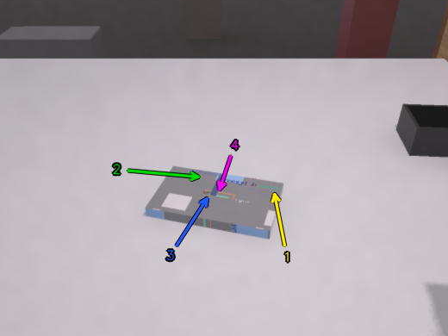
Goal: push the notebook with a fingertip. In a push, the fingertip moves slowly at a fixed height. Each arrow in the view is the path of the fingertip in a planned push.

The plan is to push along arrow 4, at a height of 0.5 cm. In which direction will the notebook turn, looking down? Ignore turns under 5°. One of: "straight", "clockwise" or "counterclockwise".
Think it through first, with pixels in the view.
The push goes from [230, 156] to [219, 189].
In the view, it goes mostly down.
The center of mass is at [216, 199].
The push's line passes through the center of mass.
Pushing down, through the center of mass, slides it with almost no turn.
Answer: straight
